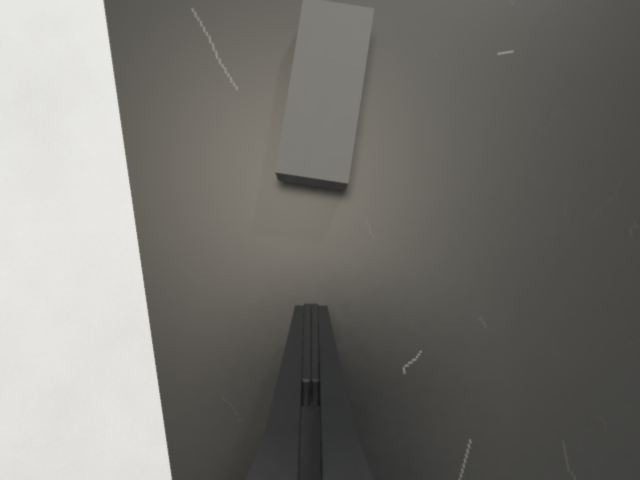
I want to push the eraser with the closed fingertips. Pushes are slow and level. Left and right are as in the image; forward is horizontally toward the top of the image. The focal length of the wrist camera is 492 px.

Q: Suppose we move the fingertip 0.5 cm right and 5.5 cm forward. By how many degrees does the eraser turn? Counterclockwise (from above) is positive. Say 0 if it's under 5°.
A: 0

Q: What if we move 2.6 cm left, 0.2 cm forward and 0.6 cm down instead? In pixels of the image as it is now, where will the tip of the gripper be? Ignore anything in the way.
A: (234, 307)

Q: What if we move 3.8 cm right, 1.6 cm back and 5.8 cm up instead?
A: (492, 411)

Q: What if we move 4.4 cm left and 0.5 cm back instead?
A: (174, 330)
